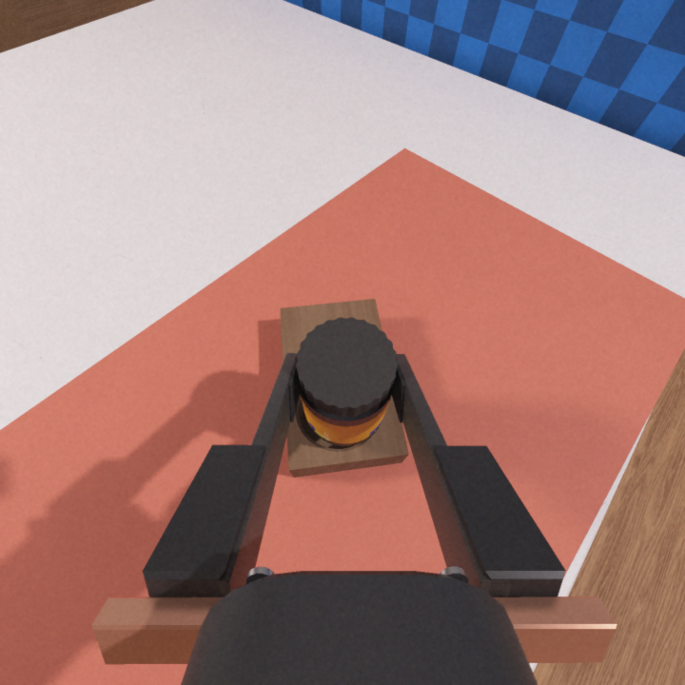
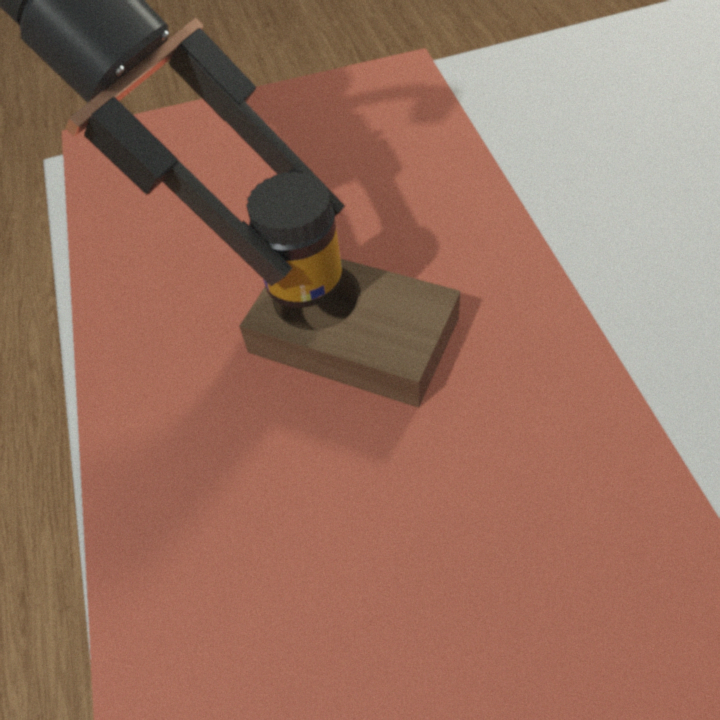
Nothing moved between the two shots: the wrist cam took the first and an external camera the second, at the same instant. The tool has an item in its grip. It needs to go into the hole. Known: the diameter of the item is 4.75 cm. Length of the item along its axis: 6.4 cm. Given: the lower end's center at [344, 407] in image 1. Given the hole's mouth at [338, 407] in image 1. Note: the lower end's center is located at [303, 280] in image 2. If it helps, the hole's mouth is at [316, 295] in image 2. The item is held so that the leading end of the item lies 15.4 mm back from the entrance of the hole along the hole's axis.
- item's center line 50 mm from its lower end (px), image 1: [346, 372]
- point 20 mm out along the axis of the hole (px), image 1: [338, 396]
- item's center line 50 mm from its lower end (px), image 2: [291, 219]
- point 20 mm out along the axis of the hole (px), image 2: [312, 273]
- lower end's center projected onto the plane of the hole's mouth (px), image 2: [307, 296]
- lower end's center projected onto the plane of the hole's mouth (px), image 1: [344, 414]

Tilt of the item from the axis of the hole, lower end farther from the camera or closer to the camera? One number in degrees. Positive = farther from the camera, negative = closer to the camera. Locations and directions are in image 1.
0

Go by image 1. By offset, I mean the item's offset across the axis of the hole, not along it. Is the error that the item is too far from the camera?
No

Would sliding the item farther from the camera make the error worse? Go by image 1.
No

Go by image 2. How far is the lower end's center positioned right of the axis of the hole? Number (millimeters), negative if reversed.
-6.1

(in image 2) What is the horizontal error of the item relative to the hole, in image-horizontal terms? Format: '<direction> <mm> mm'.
left 6.1 mm
